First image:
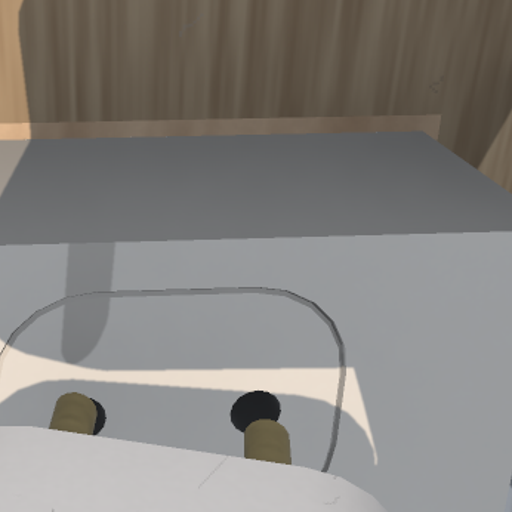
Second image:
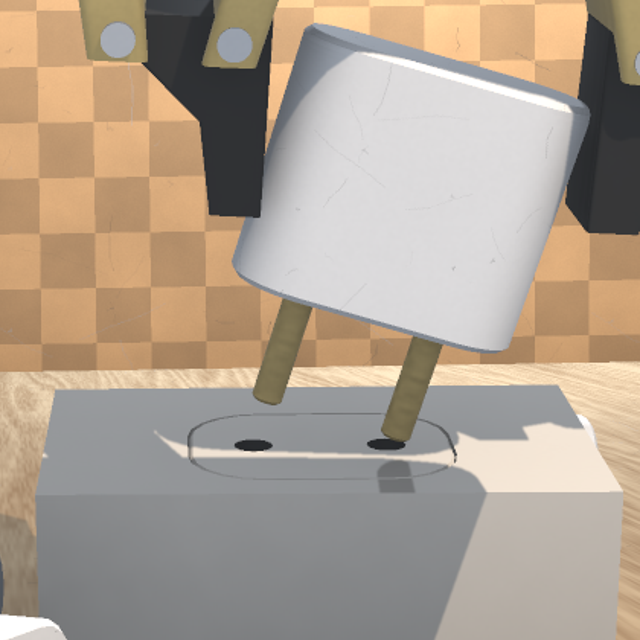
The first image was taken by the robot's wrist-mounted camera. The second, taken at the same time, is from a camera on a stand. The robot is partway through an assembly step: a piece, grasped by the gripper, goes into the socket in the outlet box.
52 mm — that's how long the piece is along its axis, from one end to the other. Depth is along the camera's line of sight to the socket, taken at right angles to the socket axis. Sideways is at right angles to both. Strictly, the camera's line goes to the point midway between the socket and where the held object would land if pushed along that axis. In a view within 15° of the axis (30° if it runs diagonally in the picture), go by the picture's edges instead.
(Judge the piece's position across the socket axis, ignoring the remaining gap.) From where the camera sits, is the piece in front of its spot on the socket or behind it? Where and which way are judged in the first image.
in front

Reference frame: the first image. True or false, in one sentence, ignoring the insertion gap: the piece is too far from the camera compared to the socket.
False, it is not too far from the camera.

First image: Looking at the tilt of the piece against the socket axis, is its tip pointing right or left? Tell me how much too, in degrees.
Right, 16°

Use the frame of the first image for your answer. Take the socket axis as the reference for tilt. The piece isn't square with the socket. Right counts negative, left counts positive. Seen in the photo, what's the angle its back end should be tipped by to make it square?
-16°
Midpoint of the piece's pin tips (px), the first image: (169, 421)
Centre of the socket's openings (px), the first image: (168, 415)
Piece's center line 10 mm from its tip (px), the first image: (163, 486)
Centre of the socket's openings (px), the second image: (319, 444)
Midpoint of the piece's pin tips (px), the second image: (330, 418)
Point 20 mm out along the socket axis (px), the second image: (320, 310)
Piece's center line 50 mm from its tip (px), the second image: (443, 80)
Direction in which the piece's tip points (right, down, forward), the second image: [-0.27, 0.92, 0.28]
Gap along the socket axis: 5 mm
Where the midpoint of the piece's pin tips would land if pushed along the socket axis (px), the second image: (329, 451)
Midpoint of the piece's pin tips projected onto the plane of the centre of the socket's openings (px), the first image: (158, 393)

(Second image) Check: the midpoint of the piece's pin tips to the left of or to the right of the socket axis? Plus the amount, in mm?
Right, 1 mm

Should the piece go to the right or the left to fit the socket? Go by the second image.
It should go to the left.
